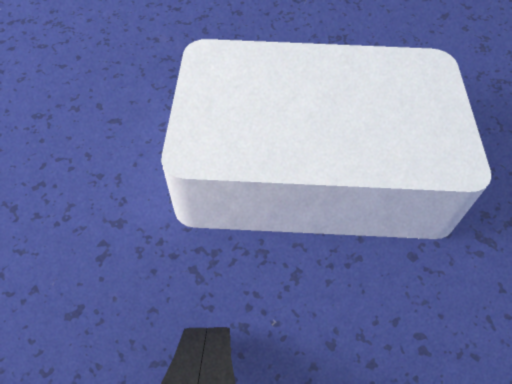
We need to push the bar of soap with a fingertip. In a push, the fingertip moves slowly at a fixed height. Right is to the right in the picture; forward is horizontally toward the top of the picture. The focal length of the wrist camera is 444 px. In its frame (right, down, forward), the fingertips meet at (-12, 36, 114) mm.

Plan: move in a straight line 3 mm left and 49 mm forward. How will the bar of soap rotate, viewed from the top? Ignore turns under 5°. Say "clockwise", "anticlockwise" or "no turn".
clockwise
